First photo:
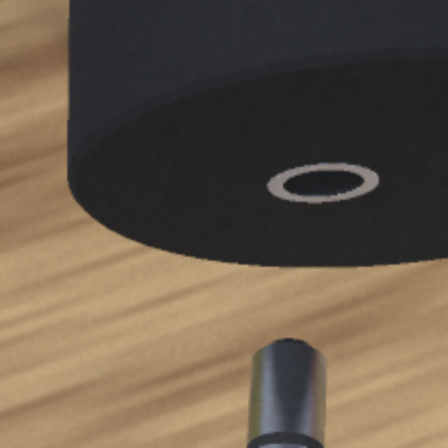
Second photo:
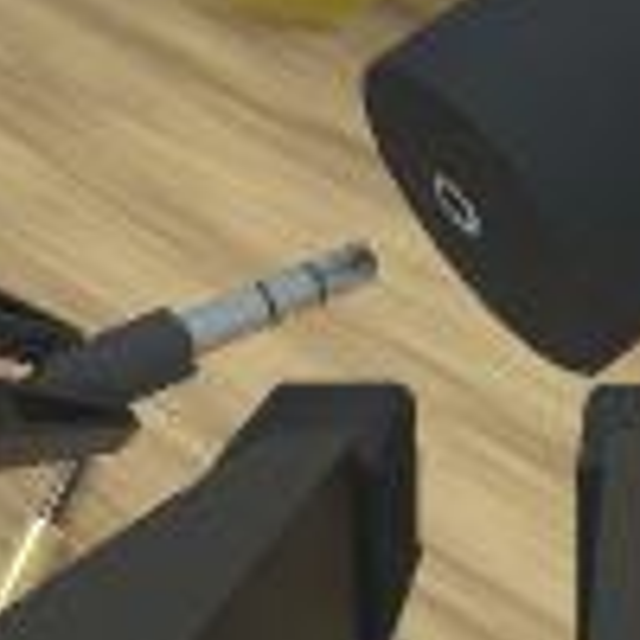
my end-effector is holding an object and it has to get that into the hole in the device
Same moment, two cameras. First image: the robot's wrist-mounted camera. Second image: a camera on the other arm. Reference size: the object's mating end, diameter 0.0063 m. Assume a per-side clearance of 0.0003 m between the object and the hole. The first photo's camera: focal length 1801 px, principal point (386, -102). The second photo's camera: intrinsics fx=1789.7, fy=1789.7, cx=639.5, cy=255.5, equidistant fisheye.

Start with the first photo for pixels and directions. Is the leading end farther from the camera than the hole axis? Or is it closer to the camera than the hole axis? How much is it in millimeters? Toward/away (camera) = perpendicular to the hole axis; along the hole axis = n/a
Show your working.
The first photo: leading end at (289, 352), hole at (323, 183)
The second photo: leading end at (369, 259), hole at (455, 204)
Let g be the gap along the axis, d the offset away from the first photo's camera, and s the offset to the right in the first photo
s ≈ -3.7 mm
In the first photo it looks 13.8 mm out along the axis: 0.94 g + 0.33 d = 13.8
In the second photo it looks -0.9 mm across the axis (down is positive): 0.51 d + 0.86 s = -0.9
Solving: g = 13.1 mm, d = 4.5 mm
So: farther, 4.5 mm

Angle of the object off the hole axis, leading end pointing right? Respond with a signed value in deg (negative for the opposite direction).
4

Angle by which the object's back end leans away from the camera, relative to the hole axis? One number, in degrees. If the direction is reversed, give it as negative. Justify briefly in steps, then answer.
If it were straight, the object would be seen about 76° from end-on
It's seen about 59° from end-on
Its back end leans 76 - 59 = 17° closer to the camera, so its leading end points farther from the camera
So: -17

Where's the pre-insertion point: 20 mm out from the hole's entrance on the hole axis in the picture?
(338, 420)

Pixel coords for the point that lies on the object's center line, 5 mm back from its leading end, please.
(287, 406)

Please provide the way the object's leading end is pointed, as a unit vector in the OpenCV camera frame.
[0.00, -0.71, 0.70]

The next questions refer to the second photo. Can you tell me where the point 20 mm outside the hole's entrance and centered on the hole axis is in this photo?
(340, 289)

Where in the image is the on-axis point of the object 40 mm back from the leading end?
(111, 370)

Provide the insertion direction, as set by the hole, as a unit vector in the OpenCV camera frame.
[0.74, -0.58, 0.33]

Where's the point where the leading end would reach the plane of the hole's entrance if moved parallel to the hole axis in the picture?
(443, 205)

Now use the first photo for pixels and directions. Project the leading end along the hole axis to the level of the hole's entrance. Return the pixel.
(282, 202)

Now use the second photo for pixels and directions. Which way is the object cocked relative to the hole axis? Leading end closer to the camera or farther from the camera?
farther

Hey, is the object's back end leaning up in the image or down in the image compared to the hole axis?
up

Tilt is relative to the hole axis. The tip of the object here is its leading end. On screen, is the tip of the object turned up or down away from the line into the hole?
down
